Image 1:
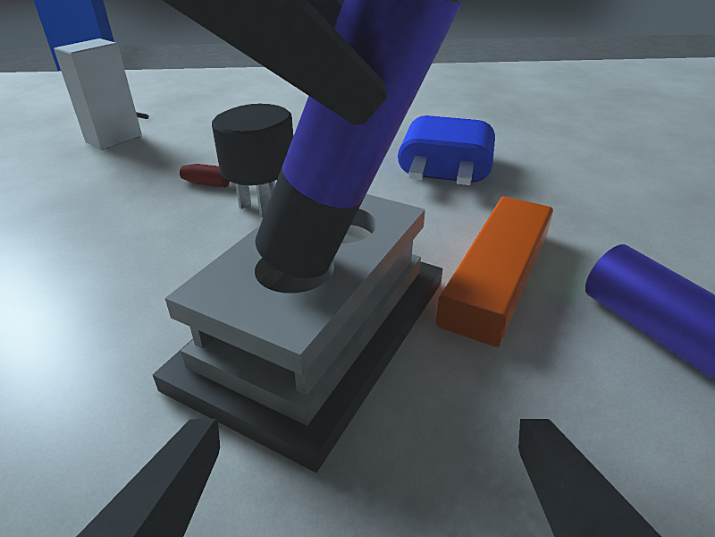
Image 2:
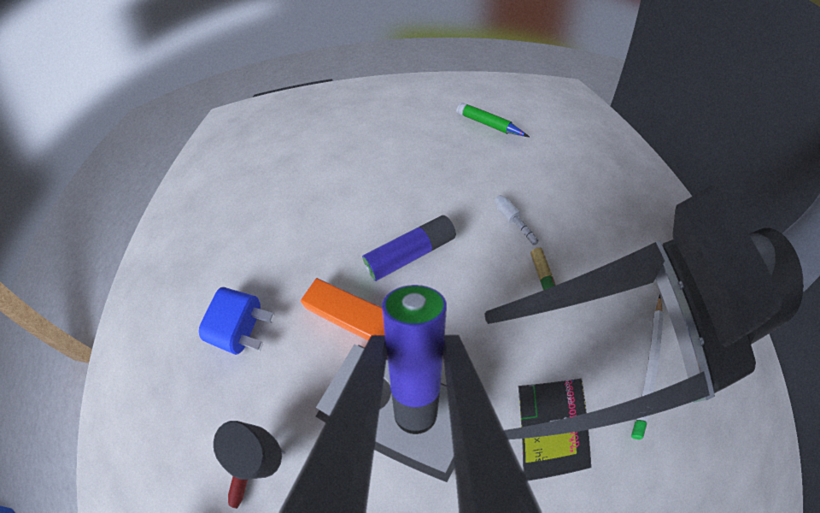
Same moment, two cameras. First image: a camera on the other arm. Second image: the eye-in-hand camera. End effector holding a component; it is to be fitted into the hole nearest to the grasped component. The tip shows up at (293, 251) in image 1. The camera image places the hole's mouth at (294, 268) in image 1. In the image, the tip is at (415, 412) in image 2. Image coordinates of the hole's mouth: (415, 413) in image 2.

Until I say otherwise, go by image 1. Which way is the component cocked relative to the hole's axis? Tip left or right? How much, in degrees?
left, 23°
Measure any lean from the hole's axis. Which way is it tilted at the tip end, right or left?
left
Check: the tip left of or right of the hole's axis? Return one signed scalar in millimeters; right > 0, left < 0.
0.1
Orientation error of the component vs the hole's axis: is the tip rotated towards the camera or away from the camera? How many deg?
away, 5°
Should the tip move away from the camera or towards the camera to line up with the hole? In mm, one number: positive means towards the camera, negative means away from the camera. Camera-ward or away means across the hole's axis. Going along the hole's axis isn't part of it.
-0.1
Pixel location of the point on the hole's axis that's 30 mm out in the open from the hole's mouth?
(284, 167)
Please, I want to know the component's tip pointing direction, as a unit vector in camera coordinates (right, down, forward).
[-0.40, 0.72, 0.57]
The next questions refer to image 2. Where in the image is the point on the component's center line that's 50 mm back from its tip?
(414, 344)
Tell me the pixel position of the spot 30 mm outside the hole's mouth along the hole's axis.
(415, 406)
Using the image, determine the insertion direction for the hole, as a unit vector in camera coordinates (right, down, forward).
[0.03, 0.60, 0.80]
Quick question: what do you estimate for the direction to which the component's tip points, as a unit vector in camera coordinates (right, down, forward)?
[0.02, 0.87, 0.49]
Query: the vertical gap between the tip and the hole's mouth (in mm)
5.5 mm
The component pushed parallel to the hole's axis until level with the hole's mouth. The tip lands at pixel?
(415, 413)
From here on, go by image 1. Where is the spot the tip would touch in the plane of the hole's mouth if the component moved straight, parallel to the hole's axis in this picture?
(294, 268)
